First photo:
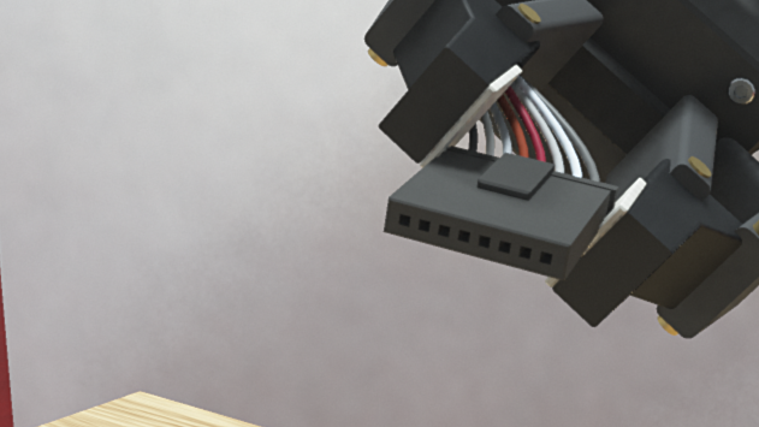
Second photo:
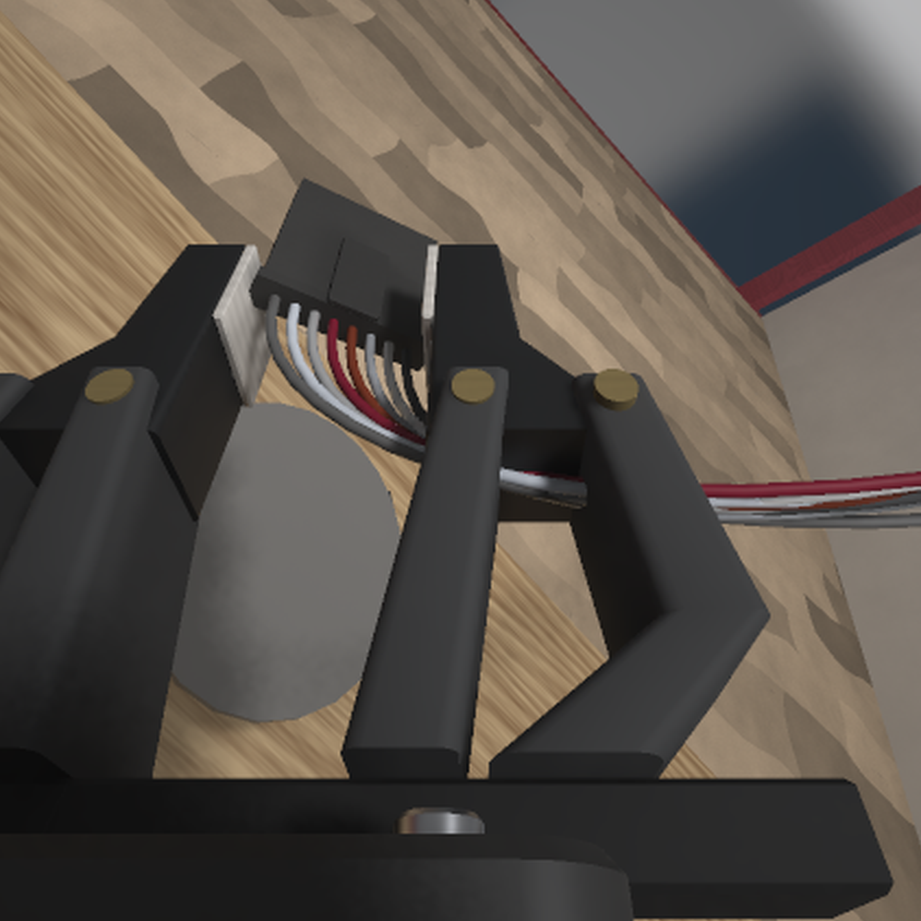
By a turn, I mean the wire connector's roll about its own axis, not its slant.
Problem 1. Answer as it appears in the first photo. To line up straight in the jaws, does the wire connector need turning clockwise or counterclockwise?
clockwise

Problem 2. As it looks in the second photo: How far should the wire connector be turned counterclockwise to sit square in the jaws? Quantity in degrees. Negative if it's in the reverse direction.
30.7

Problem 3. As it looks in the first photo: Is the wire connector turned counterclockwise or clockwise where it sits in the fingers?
counterclockwise
